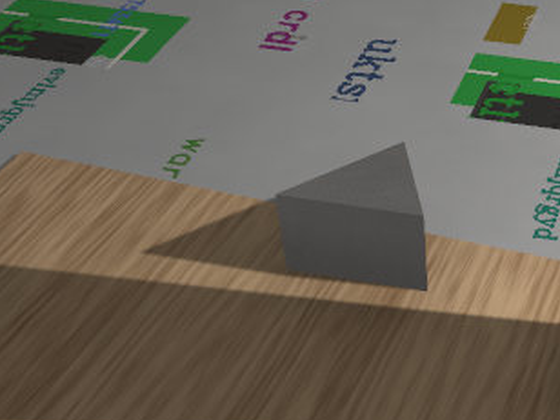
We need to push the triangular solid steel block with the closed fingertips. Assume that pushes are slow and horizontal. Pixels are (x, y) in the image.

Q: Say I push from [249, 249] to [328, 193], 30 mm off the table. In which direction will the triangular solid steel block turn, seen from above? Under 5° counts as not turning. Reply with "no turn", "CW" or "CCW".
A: CW
